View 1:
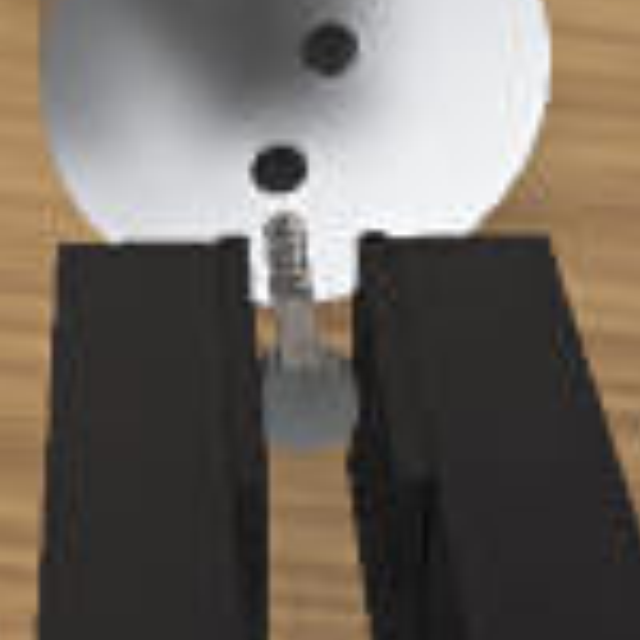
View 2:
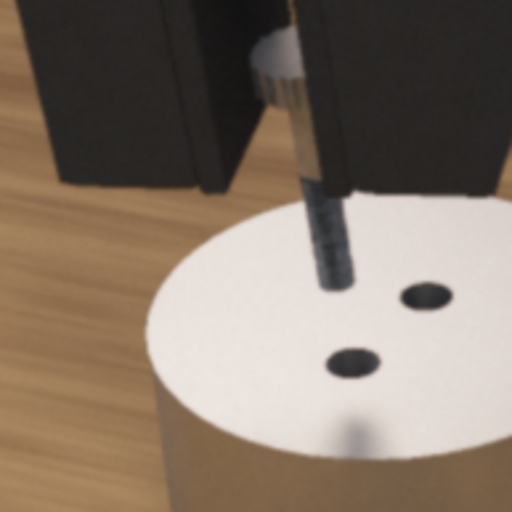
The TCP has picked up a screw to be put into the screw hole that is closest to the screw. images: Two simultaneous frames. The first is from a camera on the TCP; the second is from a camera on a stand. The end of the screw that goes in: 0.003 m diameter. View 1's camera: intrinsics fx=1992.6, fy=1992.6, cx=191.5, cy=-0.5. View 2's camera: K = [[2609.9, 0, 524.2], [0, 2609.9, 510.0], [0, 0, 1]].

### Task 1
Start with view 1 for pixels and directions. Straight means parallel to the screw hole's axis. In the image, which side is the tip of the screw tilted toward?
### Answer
Right
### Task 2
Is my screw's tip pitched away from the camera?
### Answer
No.
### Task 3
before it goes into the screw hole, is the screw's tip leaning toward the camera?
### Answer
yes
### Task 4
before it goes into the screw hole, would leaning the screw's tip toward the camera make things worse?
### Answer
yes
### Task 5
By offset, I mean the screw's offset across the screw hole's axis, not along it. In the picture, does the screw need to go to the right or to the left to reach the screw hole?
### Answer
It needs to go to the right.
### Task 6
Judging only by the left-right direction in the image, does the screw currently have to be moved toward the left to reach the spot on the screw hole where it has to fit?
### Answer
No
